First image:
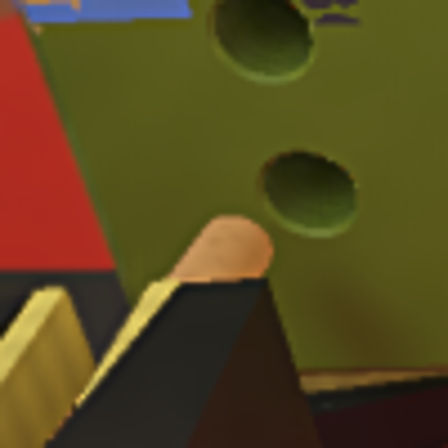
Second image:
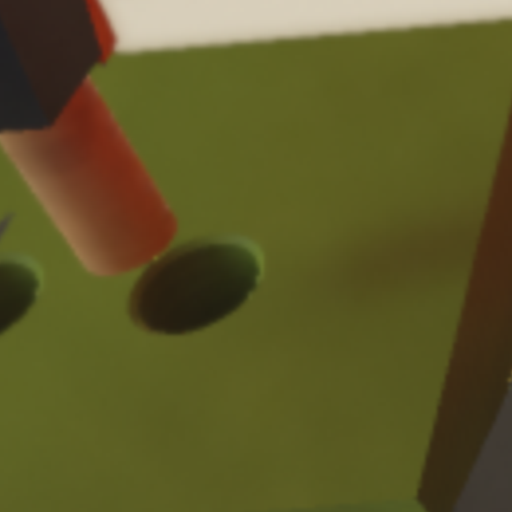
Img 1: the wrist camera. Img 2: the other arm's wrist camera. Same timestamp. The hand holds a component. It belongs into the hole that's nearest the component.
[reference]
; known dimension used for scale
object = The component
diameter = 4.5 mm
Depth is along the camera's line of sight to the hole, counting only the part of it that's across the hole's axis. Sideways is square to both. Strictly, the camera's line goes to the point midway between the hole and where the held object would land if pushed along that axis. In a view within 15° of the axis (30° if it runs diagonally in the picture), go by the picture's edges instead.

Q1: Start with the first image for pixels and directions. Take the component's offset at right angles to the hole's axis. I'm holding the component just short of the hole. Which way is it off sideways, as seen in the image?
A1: Left.
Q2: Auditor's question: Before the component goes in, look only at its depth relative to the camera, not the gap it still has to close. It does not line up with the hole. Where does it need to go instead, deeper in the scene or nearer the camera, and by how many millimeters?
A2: Nearer the camera, 1.5 mm
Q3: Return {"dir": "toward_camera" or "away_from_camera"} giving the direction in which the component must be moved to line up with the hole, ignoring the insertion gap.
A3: {"dir": "toward_camera"}
